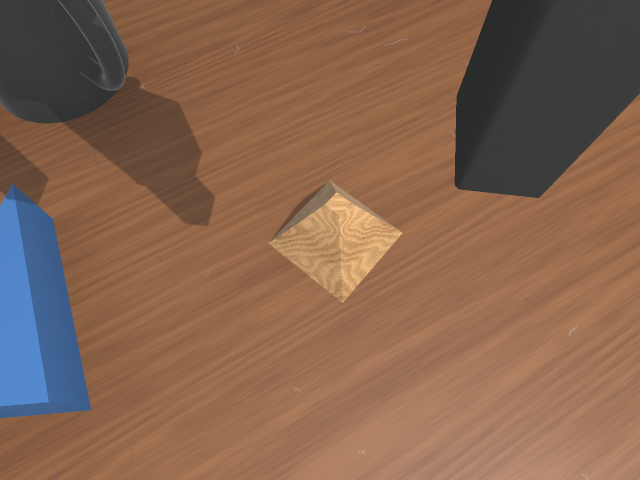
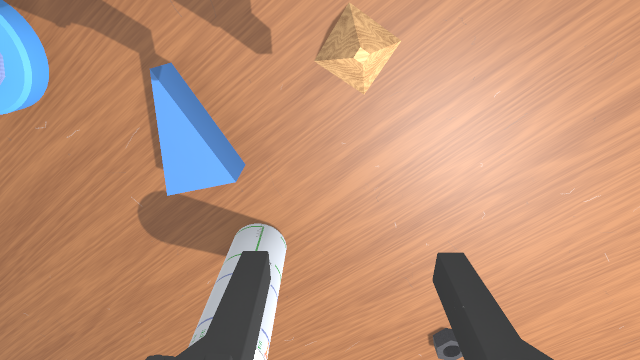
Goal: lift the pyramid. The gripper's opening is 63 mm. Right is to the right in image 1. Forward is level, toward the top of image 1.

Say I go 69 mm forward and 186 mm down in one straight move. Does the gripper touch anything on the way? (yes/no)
yes
